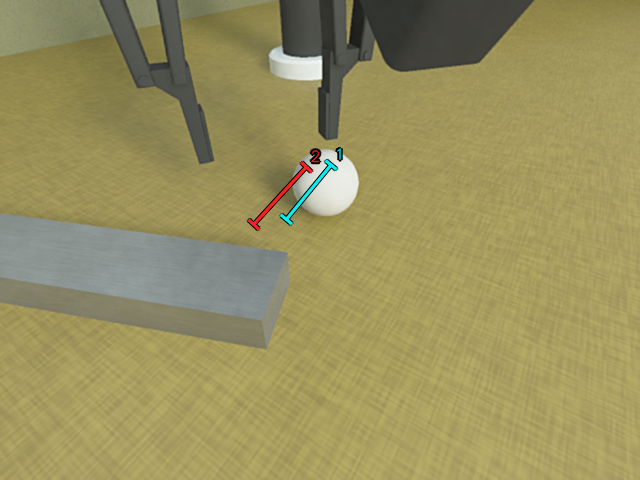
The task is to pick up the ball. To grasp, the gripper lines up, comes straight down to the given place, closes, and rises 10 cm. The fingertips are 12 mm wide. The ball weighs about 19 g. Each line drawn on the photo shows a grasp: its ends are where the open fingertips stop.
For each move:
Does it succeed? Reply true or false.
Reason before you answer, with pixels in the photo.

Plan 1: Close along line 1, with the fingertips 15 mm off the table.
Open fingertips: [286, 219] and [331, 164]
Way in: clear.
The fingers overlap it by 24 mm from their tips.
Width at the pads: 37 mm
Once gripped, the pads press on it about 10° from head-on.
Weight: about 19 g
Center of mass: [325, 183], 9 mm horizontally from the middle of where it's gripped
The pads can hold that.
Answer: true
